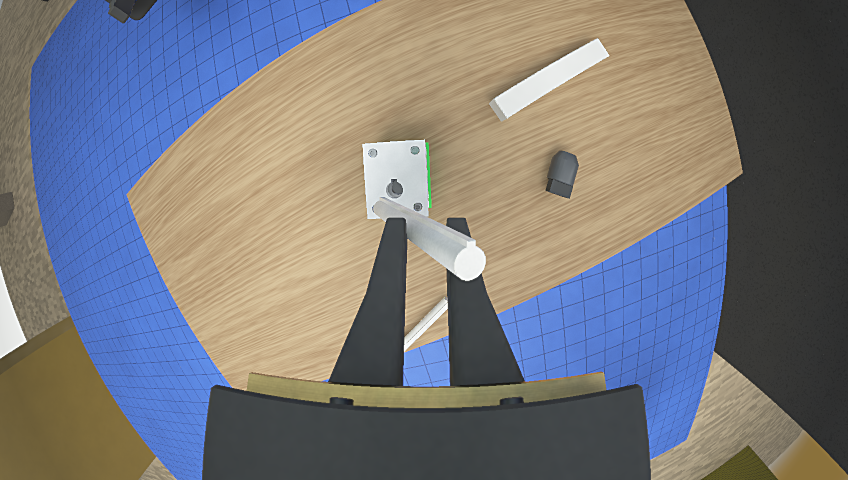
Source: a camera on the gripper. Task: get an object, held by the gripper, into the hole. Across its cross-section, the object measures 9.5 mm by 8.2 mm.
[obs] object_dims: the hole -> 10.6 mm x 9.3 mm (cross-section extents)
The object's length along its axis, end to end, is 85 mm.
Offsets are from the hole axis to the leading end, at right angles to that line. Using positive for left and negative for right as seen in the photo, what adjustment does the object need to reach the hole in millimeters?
-3 mm
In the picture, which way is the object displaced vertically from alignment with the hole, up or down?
Down
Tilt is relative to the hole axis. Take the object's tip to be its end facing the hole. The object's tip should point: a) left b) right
b
